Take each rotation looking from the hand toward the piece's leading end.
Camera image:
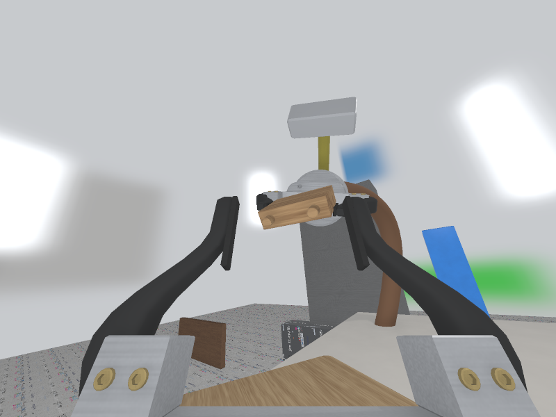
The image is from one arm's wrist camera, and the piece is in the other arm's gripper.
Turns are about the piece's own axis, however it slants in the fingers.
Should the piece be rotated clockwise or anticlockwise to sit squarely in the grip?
Anticlockwise
